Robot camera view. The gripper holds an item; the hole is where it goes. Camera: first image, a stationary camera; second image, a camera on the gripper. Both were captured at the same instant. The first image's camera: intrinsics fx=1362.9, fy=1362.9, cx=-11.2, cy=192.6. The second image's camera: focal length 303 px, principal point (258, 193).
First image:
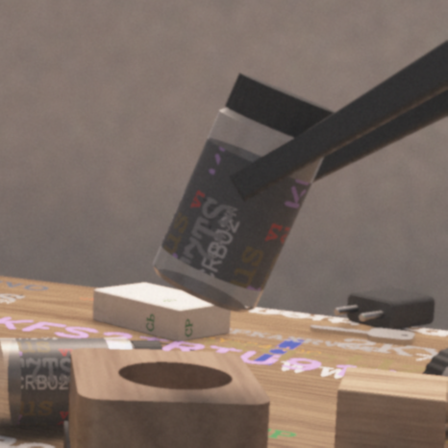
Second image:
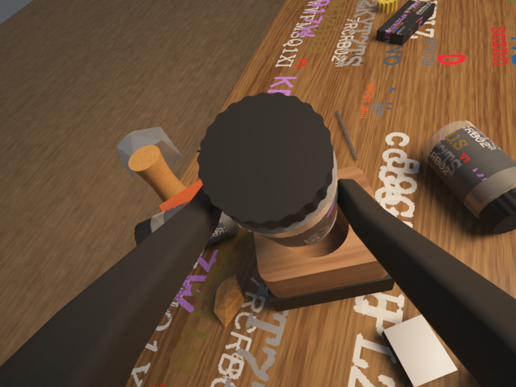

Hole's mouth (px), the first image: (175, 375)
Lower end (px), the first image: (201, 290)
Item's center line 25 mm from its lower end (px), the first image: (231, 223)
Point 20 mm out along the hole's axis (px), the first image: (177, 318)
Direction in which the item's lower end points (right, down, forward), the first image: [-0.37, 0.91, 0.18]
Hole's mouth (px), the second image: (313, 225)
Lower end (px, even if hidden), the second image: (296, 208)
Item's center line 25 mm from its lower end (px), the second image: (289, 196)
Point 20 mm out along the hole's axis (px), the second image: (309, 206)
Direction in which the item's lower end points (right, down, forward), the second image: [0.25, 0.24, 0.94]
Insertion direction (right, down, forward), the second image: [0.24, 0.57, 0.79]
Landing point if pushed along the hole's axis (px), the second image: (304, 238)
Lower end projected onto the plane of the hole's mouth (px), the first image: (197, 380)

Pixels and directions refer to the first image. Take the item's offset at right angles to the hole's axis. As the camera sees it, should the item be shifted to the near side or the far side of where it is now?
the far side

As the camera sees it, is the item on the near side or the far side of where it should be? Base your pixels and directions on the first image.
the near side

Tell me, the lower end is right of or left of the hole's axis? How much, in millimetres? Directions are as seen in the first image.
8 mm right

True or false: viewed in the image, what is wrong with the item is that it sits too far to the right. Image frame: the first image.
True

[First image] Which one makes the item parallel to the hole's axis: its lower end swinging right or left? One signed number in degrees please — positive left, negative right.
-20.6

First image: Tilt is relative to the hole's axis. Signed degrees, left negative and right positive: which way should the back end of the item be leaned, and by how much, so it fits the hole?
-20.6°

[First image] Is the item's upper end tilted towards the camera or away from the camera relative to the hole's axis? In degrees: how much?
1.0° towards

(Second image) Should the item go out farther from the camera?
Yes

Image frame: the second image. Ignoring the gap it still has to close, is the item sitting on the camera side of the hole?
Yes

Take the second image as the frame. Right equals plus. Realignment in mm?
6 mm
